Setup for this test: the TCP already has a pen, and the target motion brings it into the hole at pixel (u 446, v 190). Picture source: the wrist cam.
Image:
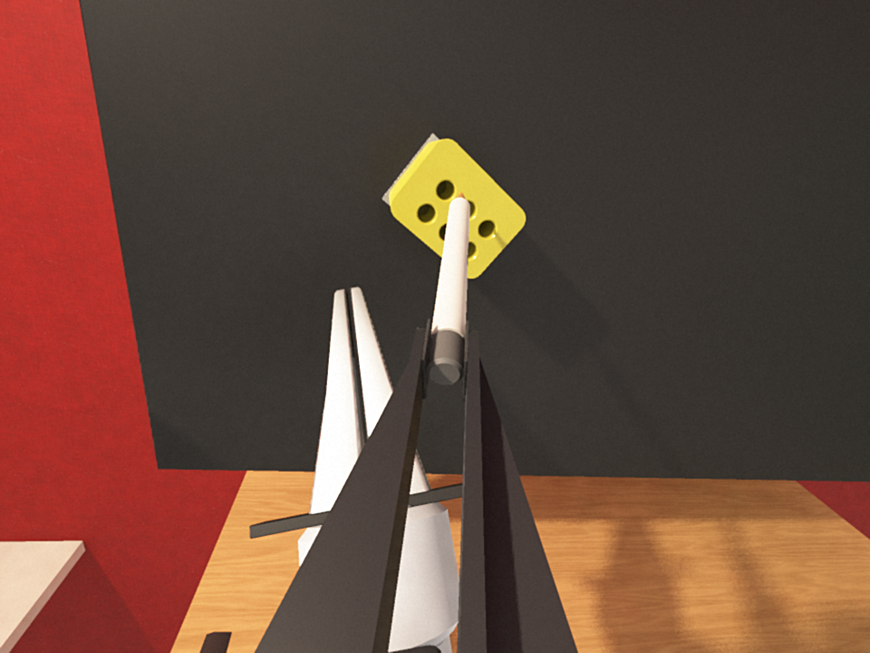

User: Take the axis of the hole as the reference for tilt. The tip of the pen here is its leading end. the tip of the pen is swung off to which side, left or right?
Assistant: right
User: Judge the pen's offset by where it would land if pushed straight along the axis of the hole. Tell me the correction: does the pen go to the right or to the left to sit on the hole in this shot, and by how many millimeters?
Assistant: To the left, 6 millimeters
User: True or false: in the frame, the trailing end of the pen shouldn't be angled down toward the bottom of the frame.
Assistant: True
